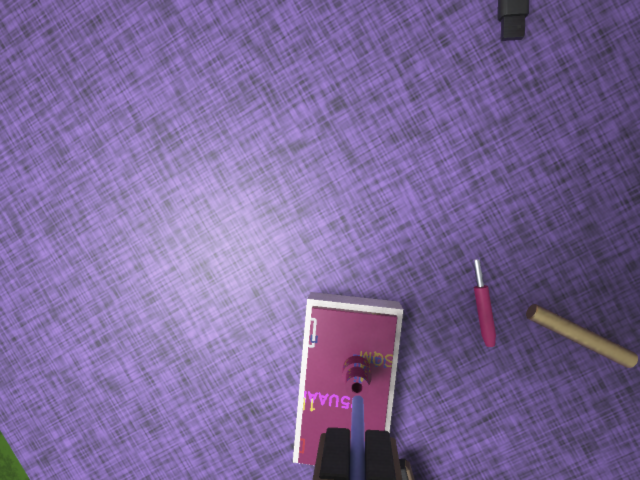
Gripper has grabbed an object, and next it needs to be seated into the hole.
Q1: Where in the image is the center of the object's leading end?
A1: (357, 400)
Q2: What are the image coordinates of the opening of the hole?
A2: (357, 388)
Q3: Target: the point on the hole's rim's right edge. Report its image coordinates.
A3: (362, 388)
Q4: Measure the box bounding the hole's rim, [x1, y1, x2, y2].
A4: [351, 382, 362, 393]
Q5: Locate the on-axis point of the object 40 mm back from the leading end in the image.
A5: (357, 458)
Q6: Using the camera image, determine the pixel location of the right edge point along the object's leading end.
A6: (363, 401)
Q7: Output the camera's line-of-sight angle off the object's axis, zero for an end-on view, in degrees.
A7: 27°
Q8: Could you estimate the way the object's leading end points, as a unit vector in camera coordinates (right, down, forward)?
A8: [0.11, -0.05, 0.99]
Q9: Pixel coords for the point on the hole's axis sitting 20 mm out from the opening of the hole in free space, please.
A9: (357, 408)
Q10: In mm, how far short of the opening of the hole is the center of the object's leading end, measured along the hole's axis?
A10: 30 mm
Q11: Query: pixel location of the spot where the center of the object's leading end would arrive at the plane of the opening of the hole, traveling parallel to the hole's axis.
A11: (356, 371)
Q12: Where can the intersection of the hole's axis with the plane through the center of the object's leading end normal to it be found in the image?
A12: (358, 420)
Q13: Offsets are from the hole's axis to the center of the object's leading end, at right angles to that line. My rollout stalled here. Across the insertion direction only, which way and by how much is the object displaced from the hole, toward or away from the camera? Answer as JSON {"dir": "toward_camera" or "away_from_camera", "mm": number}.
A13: {"dir": "toward_camera", "mm": 9}
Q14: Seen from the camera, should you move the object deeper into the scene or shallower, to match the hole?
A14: Deeper
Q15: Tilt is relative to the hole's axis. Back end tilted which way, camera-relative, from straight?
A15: Toward the camera.
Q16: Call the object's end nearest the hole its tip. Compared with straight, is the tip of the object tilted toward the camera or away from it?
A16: The tip is tilted 2° away from the camera.
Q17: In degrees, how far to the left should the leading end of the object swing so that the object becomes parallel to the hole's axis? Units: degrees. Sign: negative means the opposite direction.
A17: 1
